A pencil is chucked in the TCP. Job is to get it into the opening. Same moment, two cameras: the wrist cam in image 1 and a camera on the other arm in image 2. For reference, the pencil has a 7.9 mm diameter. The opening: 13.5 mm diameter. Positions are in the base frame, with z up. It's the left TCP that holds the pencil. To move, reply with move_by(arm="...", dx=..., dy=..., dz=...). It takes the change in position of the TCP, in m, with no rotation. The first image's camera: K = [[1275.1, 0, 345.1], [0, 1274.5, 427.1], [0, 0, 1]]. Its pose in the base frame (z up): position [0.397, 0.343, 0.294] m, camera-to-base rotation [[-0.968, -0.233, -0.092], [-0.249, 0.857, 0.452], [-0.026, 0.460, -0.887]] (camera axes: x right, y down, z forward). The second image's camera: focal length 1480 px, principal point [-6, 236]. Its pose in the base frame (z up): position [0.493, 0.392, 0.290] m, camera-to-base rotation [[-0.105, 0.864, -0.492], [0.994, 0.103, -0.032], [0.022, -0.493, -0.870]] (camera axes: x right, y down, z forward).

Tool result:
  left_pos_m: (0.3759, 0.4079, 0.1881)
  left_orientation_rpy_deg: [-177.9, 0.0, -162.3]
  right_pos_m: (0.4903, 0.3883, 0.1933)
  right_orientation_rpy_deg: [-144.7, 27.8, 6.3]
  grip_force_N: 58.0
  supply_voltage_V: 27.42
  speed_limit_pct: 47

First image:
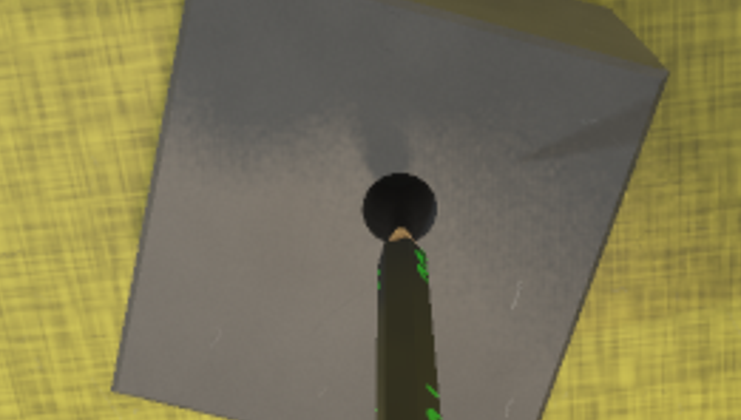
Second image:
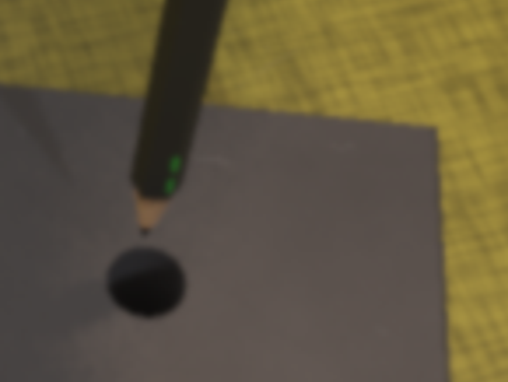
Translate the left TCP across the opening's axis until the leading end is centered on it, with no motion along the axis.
move_by(arm="left", dx=-0.0007, dy=0.0022, dz=0.0000)

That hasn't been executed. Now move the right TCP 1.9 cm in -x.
move_by(arm="right", dx=-0.0190, dy=0.0000, dz=0.0000)
